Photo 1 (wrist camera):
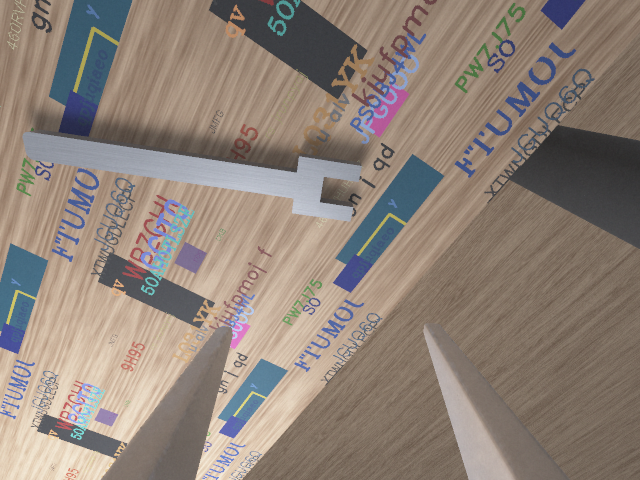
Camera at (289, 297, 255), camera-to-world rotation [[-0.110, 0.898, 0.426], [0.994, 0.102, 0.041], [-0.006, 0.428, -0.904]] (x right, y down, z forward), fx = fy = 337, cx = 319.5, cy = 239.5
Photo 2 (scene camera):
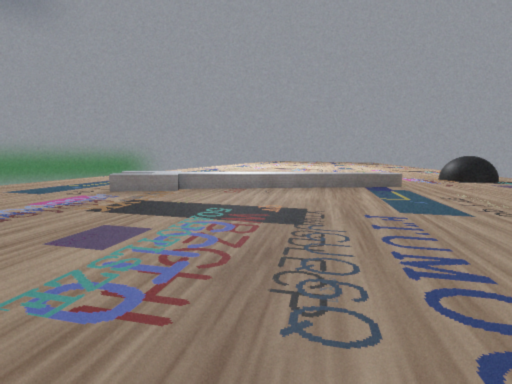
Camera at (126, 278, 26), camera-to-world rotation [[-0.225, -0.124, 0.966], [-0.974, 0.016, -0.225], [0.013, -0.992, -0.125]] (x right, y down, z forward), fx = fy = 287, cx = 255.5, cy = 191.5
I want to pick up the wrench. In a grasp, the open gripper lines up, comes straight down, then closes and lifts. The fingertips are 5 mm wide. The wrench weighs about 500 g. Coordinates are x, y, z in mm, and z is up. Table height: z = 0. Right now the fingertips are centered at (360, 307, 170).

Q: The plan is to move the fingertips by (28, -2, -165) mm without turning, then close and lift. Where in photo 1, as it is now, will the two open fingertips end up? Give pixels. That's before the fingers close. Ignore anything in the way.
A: (280, 218) and (356, 217)

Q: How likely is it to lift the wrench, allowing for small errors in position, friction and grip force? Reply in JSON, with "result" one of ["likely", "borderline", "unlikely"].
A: {"result": "unlikely"}

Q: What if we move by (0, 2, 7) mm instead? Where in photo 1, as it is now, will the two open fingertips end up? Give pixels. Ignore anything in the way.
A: (232, 347) and (435, 344)

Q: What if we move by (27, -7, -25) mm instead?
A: (230, 340) and (375, 338)
